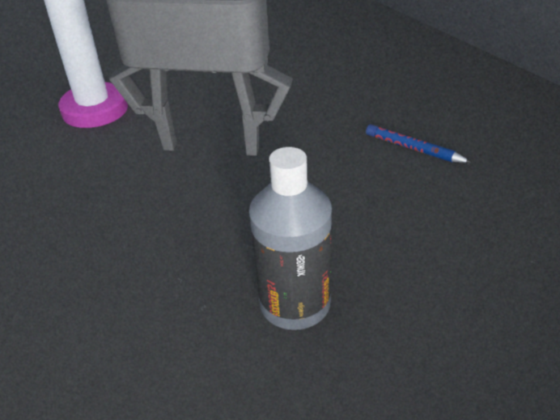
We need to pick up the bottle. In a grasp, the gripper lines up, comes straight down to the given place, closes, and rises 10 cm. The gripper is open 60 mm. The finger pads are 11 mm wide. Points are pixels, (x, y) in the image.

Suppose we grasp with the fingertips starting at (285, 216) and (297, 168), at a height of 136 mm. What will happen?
It's held firmly, and lifts cleanly.
